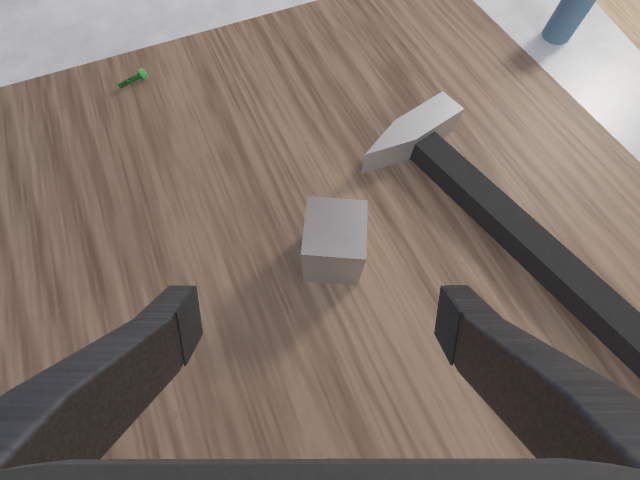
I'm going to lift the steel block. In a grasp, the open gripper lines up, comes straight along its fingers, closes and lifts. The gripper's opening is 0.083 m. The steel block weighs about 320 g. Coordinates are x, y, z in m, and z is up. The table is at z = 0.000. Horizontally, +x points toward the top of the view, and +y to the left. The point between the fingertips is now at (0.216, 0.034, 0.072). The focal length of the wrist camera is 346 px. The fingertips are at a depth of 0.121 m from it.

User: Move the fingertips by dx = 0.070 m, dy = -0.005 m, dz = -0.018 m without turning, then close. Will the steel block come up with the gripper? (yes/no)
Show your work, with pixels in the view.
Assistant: Open fingertips: (242, 175) and (414, 175)
Their height above the table: 0.054 m
Way in: clear.
Between the pads: nothing. They close 0.009 m to the side of it.
Answer: no

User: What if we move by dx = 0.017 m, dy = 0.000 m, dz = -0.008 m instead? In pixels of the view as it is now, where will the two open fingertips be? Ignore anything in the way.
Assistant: (213, 271) and (424, 271)

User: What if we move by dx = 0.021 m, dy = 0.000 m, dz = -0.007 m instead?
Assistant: (213, 261) and (423, 261)

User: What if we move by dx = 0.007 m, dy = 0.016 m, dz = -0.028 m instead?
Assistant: (185, 310) and (377, 310)

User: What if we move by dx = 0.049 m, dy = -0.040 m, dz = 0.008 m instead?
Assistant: (314, 180) and (527, 180)
